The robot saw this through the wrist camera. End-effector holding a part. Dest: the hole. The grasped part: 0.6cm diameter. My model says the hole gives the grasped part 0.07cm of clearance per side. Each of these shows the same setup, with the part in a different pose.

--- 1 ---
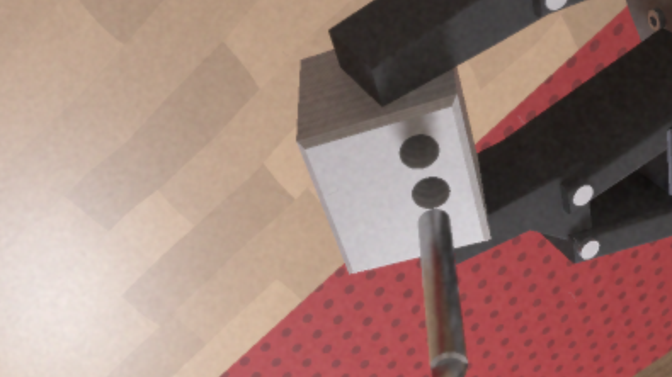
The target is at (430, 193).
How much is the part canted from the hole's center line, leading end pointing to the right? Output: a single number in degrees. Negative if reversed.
0
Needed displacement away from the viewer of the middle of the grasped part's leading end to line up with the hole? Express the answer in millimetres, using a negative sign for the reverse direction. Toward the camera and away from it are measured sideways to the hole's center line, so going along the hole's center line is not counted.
0.0

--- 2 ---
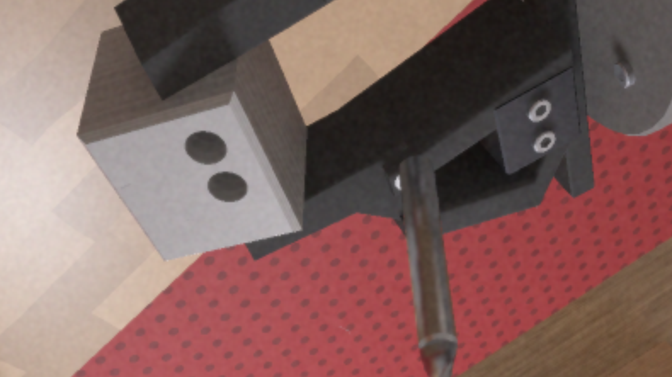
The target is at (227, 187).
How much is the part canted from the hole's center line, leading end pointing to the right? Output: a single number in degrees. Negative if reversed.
-4
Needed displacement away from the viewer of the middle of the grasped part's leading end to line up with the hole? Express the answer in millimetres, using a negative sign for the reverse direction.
7.7

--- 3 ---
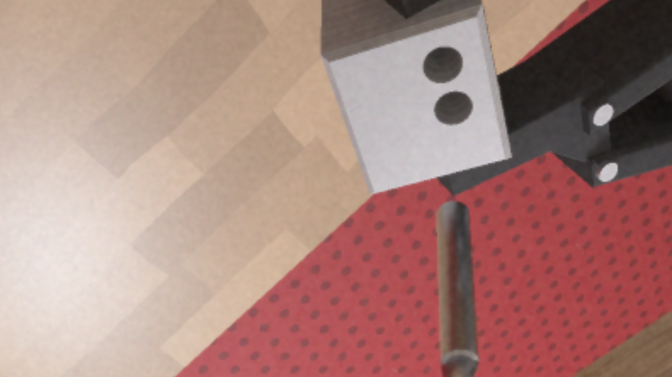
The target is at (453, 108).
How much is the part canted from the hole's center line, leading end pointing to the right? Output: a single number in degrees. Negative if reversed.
2
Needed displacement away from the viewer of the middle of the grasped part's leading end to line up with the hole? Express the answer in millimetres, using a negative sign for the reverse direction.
-6.4

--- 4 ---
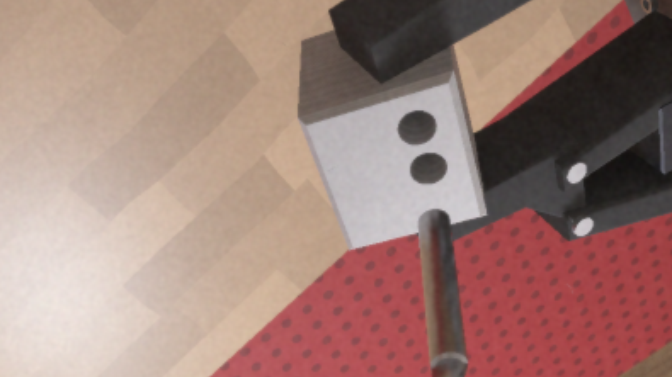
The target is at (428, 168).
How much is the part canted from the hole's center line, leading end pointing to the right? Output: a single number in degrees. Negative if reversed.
0
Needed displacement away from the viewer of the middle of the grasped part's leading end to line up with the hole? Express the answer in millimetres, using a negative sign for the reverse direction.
0.0

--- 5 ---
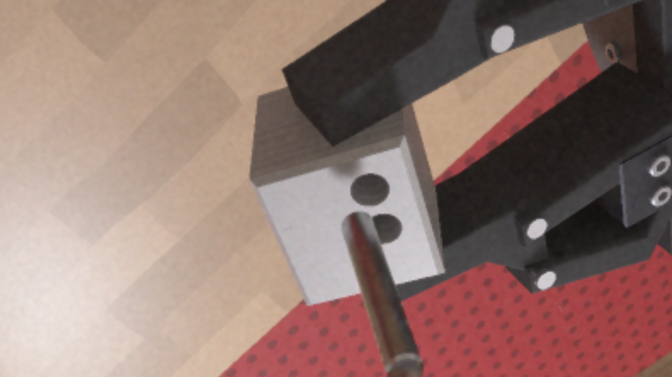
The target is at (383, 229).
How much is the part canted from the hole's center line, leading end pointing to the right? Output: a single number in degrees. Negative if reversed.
-11
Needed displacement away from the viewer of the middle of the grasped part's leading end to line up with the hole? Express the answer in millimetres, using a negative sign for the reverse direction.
6.6

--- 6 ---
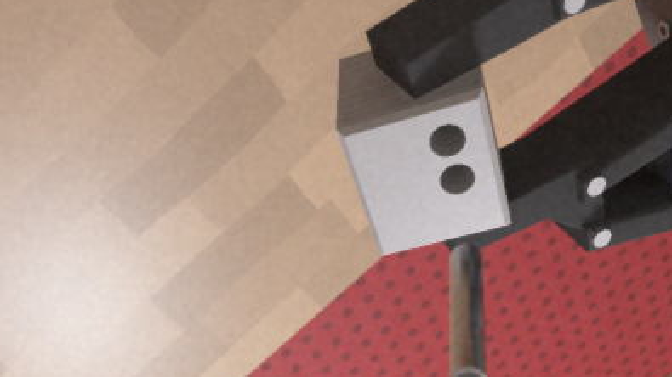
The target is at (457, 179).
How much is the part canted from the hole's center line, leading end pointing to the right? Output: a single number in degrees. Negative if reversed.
3
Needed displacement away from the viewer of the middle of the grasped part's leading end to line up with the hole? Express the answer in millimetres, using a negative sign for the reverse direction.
0.1

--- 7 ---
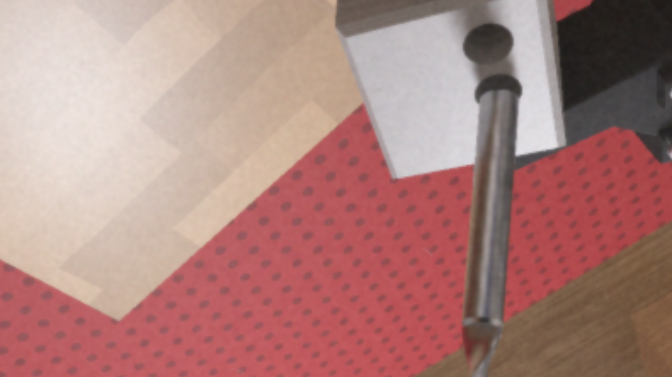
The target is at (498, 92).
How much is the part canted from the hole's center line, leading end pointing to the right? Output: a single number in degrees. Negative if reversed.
6
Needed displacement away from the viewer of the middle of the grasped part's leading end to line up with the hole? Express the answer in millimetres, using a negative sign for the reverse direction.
0.5

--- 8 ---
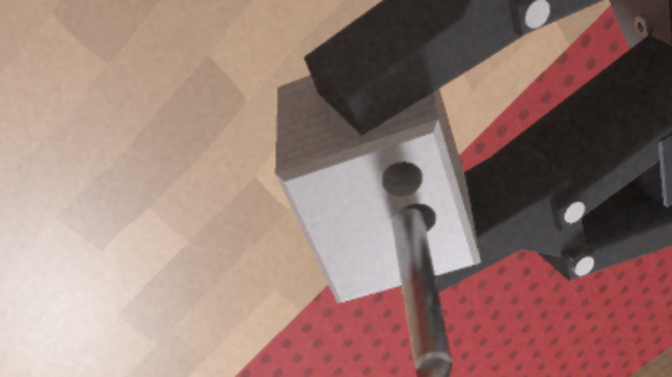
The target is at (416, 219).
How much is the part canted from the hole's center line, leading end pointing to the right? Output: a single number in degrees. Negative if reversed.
-2
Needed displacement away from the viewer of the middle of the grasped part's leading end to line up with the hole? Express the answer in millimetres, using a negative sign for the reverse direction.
0.5
